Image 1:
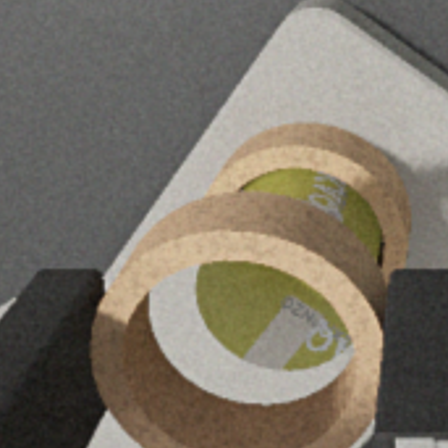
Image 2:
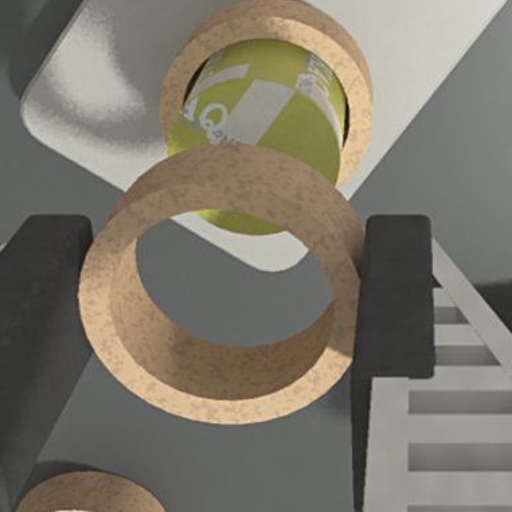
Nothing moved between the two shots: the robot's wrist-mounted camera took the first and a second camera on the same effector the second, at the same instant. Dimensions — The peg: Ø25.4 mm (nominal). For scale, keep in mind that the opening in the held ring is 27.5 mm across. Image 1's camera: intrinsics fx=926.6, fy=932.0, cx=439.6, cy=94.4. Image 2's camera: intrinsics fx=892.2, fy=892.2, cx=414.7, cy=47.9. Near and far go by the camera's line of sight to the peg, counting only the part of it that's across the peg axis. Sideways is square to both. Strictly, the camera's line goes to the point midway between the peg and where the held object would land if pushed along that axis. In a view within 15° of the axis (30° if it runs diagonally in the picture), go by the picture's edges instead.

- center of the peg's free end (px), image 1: [280, 297]
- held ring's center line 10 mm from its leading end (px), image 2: [223, 305]
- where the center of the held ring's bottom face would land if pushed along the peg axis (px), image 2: [253, 203]

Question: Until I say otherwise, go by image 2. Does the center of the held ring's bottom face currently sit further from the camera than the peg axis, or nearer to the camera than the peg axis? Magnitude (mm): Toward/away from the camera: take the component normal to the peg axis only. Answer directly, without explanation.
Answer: 7.0 mm further
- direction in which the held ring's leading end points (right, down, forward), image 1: [0.00, -0.33, 0.94]

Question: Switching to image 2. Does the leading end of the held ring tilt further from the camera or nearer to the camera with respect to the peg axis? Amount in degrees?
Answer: 1 degree nearer
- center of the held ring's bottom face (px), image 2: [238, 260]
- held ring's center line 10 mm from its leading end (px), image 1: [240, 360]
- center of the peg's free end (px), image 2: [254, 160]
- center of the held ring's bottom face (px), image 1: [256, 314]
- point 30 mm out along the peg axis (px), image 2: [220, 275]
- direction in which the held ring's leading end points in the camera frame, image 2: [0.00, -0.33, 0.94]

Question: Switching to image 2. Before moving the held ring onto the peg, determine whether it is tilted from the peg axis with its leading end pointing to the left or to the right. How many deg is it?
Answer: 2 degrees right

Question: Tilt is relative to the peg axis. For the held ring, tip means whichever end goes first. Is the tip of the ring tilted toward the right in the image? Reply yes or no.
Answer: yes
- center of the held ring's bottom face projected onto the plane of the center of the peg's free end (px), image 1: [281, 254]

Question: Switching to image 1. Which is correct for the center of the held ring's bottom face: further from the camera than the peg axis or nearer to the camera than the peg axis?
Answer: nearer

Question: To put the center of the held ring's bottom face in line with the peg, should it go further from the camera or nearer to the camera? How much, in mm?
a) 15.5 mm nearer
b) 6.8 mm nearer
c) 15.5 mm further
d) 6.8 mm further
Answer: d
